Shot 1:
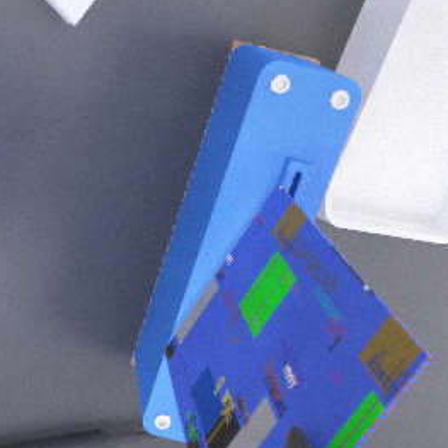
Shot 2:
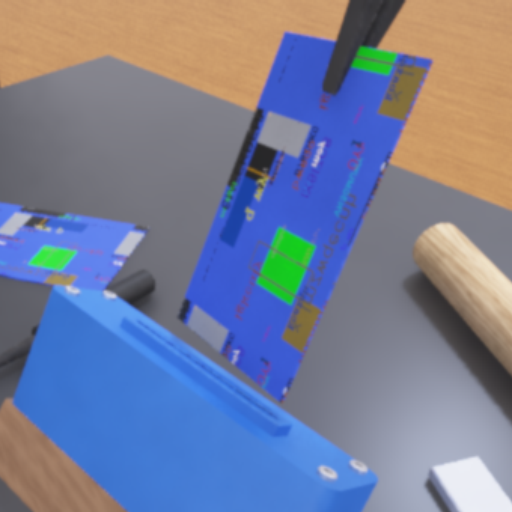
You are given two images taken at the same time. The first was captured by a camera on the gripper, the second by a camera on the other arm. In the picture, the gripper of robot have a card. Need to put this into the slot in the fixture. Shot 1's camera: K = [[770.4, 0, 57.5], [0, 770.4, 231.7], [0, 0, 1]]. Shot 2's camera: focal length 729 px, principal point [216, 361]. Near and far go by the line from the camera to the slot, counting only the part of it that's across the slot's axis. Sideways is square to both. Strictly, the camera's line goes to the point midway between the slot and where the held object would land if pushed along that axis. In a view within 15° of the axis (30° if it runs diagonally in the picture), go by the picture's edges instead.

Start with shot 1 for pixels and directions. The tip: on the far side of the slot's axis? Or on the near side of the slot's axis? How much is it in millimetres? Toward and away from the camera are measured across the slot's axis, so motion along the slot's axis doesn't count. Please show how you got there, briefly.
Shot 1: tip at [219, 271], slot at [263, 270]
Shot 2: tip at [224, 356], slot at [202, 365]
Let g be the gap along the axis, d the offset away from shot 1's camera, and s the offset to the right in shot 1
s ≈ -9.9 mm
In shot 1 it looks -5.2 mm out along the axis: 0.43 g + 0.9 d + 0.05 s = -5.2
In shot 2 it looks 4.8 mm out along the axis: 0.96 g - 0.04 d - 0.29 s = 4.8
Solving: g = 1.8 mm, d = -6.1 mm
=> near side, 6.1 mm
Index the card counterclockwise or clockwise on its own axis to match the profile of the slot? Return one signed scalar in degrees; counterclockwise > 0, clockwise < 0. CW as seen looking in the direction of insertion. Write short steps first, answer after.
Across its tip, its midline runs from [168, 347] to [275, 188]
Matched to the slot, that would run from [189, 354] to [252, 179]
So it's rolled about 14° clockwise
=> 14
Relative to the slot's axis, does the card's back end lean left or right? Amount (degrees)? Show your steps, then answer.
Tip at [219, 271]
50 mm back along its center line: [265, 370]
If it were straight, that would be at [262, 365]
The difference has a component of 1.0 px right
At about 5.09 px/mm, that's 1.0 / 5.09 = 0.2 mm
Its back end leans asin(0.2 / 50) = 0° that way
=> 0°
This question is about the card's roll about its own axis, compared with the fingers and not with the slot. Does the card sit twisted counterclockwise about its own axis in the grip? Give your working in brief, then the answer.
Across its tip, its midline runs from [168, 347] to [275, 188]
Square in the fingers, that would run from [189, 354] to [252, 179]
So it's rolled about 14° clockwise
=> no
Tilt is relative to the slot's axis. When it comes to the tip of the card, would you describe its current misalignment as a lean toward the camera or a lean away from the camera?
Toward
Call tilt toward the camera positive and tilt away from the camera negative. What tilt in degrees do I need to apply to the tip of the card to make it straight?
-2°
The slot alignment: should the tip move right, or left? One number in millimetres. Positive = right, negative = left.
9.9
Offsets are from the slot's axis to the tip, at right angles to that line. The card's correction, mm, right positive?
9.9 mm
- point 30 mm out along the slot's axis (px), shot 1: [292, 320]
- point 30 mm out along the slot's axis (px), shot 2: [247, 261]
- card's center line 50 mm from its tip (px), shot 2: [294, 184]
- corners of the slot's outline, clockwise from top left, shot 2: [137, 321], [141, 321], [278, 417], [274, 417]
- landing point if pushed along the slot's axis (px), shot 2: [222, 362]
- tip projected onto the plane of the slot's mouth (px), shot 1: [218, 268]
